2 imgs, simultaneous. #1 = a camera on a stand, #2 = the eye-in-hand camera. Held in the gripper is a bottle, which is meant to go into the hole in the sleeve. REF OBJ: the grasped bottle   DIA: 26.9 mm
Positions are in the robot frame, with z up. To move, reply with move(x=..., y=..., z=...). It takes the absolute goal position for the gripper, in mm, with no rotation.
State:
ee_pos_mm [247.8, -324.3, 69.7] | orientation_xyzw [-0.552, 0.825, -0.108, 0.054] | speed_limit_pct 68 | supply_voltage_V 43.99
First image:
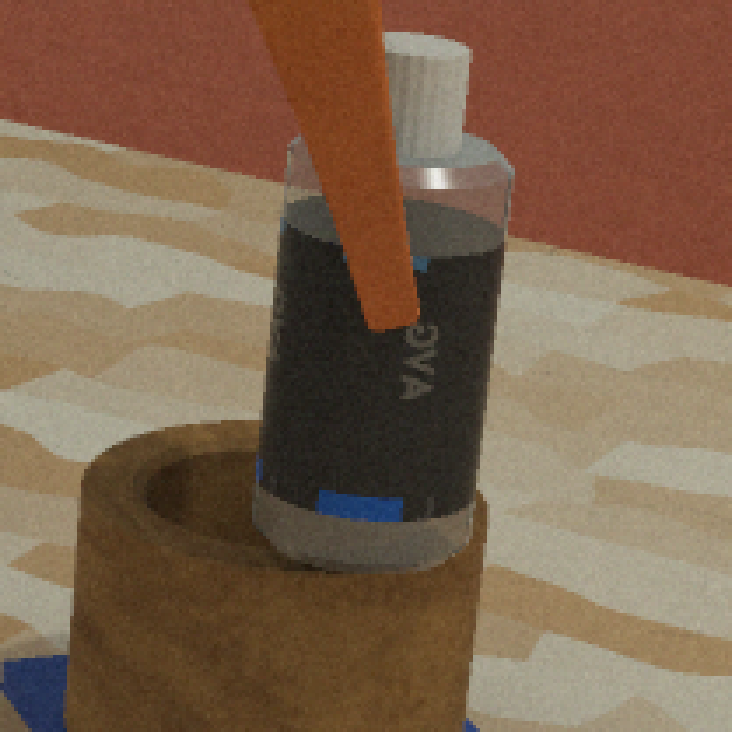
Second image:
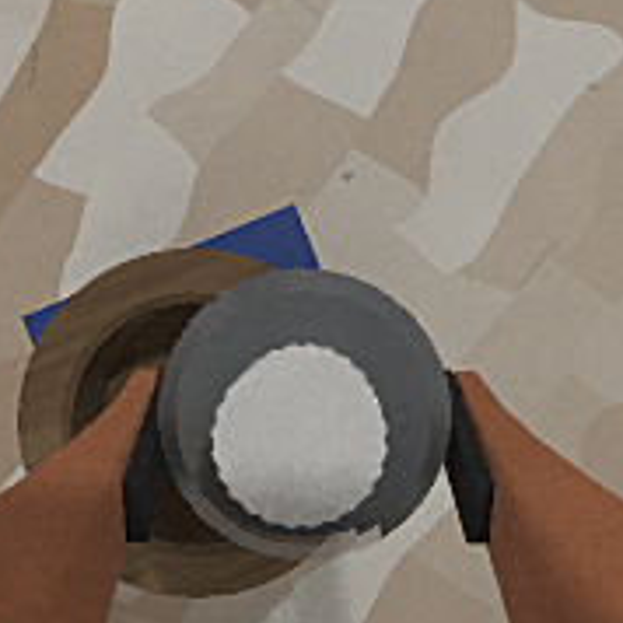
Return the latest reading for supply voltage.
43.99 V

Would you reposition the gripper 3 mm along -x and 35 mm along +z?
move(x=244.8, y=-324.3, z=104.7)
